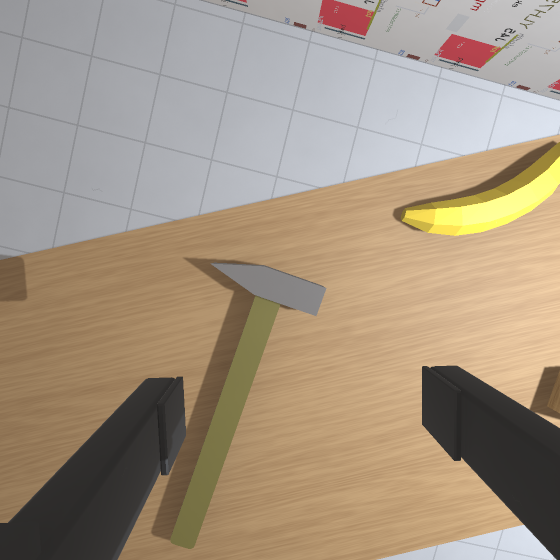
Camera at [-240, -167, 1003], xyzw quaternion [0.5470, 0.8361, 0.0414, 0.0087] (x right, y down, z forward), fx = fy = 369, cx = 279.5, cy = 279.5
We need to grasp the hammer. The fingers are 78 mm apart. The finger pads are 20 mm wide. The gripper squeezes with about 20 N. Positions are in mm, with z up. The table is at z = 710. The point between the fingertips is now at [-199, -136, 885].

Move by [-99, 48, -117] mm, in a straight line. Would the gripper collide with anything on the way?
No
